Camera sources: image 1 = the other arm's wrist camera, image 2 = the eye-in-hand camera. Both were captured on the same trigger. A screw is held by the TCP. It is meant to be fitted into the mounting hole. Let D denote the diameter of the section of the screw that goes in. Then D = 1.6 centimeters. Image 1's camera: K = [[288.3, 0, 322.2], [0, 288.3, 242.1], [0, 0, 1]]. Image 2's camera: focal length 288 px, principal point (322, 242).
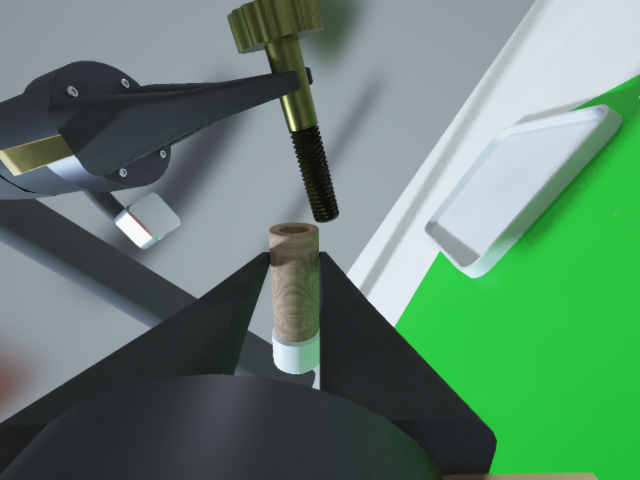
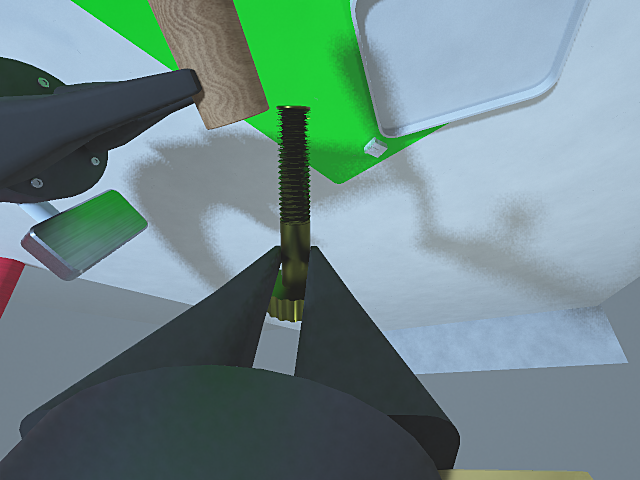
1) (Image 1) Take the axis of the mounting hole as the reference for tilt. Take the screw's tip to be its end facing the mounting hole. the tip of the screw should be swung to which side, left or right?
left
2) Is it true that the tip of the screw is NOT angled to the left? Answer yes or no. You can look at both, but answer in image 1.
yes
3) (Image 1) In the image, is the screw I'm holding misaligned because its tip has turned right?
Yes
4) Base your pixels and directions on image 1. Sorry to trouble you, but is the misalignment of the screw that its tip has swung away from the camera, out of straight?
Yes
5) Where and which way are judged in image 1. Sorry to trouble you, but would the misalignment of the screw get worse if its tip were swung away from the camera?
Yes
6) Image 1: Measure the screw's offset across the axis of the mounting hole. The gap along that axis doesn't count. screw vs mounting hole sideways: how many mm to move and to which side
18.8 mm, left
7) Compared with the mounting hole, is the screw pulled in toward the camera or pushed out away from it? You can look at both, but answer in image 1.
Pushed out
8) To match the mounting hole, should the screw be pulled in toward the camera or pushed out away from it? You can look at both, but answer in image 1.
Pulled in
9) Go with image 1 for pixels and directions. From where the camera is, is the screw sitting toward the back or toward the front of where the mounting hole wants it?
back
